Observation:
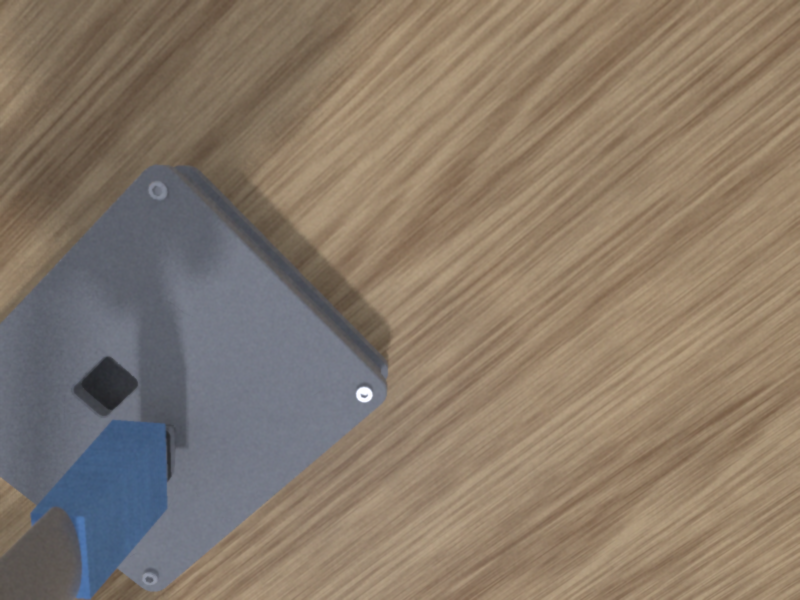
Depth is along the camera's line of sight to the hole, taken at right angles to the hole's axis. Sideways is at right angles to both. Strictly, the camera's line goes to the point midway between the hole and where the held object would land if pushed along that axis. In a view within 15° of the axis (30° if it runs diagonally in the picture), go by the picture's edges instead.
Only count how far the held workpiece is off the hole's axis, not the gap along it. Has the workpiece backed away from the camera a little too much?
No

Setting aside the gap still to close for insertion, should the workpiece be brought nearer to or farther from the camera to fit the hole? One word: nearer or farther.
farther

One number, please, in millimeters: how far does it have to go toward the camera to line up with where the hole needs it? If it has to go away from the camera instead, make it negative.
-1.1 mm

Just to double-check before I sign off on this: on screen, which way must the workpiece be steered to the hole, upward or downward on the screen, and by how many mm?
Upward, 19.7 mm

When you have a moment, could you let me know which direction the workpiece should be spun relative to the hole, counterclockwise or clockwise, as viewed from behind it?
Clockwise
